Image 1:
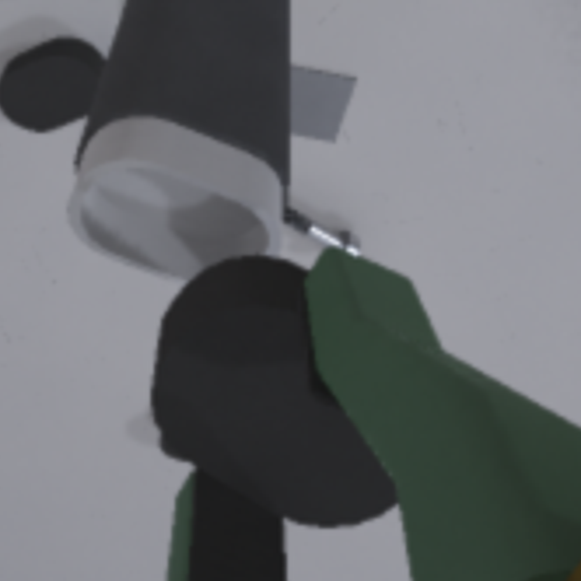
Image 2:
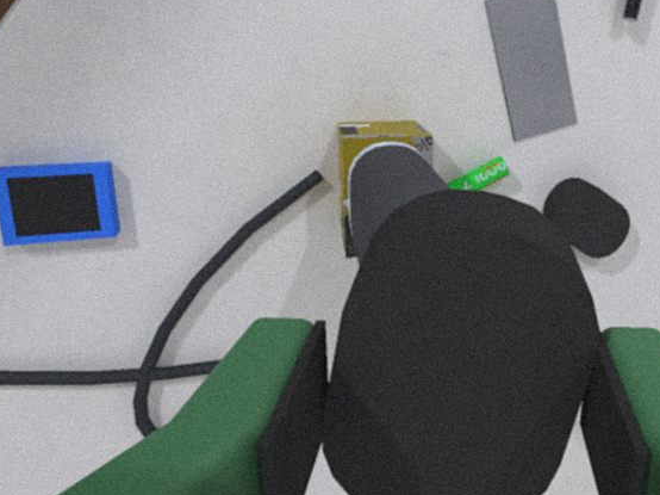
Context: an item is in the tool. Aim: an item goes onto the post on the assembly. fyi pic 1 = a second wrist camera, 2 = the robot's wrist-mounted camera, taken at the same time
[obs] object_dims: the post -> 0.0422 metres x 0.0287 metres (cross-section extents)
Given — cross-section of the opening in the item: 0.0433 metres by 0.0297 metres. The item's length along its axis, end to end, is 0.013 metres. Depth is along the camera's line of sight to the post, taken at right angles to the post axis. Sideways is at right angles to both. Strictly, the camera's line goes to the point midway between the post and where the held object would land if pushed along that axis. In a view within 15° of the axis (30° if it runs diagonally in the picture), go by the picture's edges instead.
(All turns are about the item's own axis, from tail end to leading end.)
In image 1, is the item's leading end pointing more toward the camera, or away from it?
away
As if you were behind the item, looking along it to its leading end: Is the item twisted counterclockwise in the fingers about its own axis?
no
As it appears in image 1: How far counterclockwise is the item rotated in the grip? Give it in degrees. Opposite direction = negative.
-11
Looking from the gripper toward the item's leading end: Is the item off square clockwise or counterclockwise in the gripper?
clockwise
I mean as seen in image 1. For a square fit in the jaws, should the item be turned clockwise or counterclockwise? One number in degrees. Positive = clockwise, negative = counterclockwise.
-11
